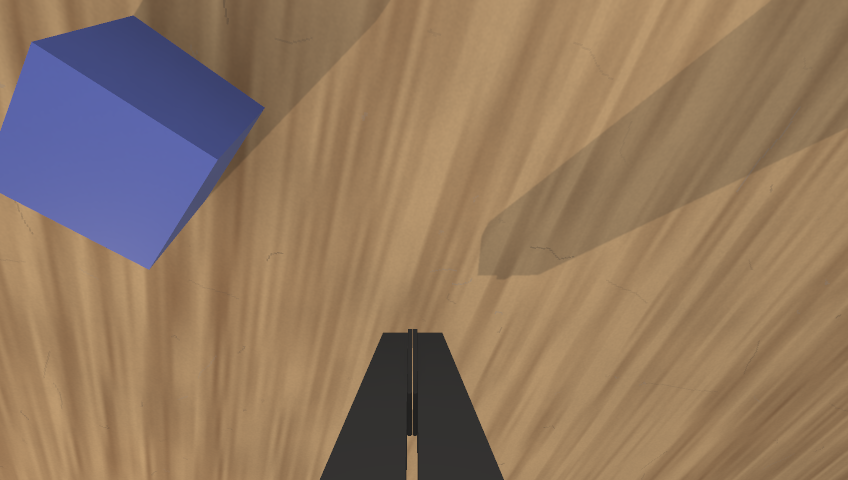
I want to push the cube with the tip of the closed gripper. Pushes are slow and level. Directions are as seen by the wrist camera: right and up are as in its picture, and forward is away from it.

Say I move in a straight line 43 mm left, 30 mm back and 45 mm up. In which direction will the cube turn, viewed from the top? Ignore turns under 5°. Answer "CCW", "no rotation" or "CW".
CCW
